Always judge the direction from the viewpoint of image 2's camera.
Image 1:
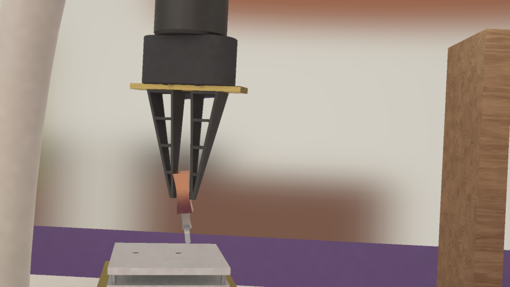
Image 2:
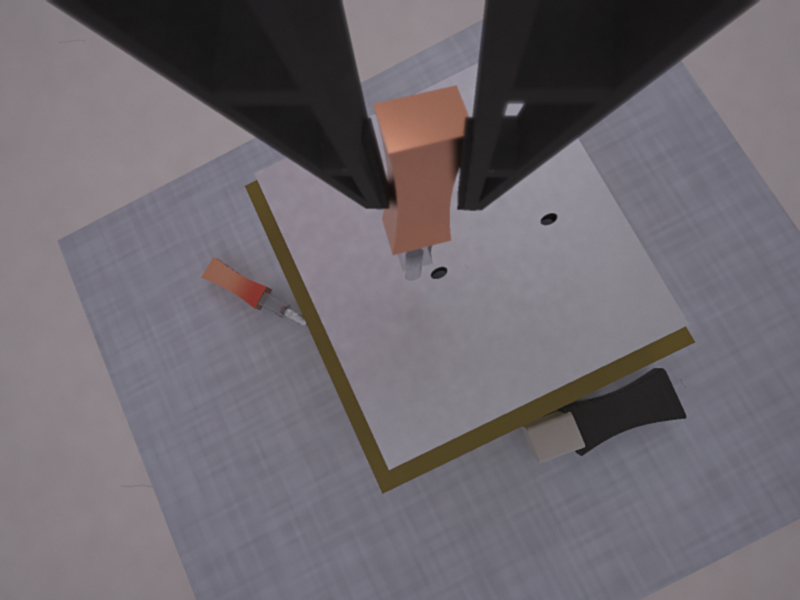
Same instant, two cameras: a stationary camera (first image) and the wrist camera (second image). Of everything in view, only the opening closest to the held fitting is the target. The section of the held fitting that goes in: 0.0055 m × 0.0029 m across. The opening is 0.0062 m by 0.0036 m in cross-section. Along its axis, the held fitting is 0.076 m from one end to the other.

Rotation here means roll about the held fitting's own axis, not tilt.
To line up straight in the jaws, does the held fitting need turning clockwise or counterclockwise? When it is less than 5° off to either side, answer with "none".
clockwise
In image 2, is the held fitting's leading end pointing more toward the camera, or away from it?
away
